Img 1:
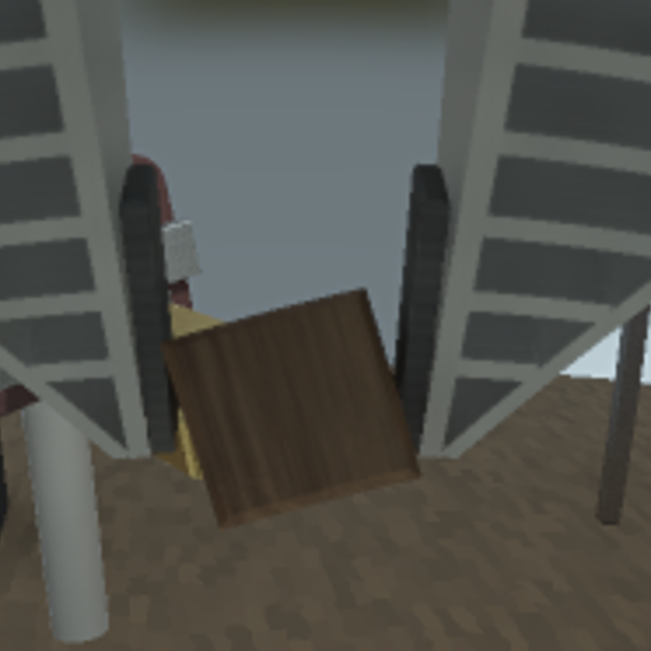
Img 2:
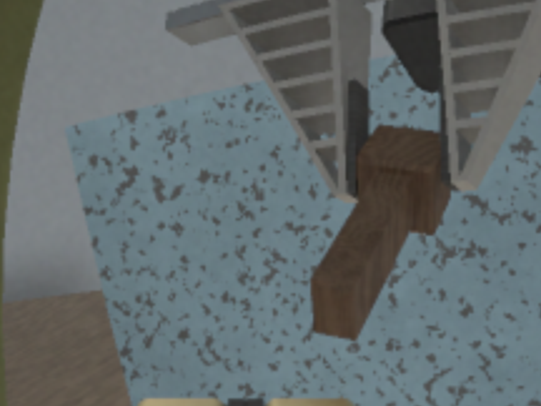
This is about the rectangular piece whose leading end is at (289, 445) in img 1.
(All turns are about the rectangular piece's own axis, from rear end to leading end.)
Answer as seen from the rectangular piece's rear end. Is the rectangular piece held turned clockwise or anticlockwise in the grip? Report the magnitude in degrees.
Anticlockwise, 16°
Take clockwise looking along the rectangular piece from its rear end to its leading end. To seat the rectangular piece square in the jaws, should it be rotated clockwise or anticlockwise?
Clockwise
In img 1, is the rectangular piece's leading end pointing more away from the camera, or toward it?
Away
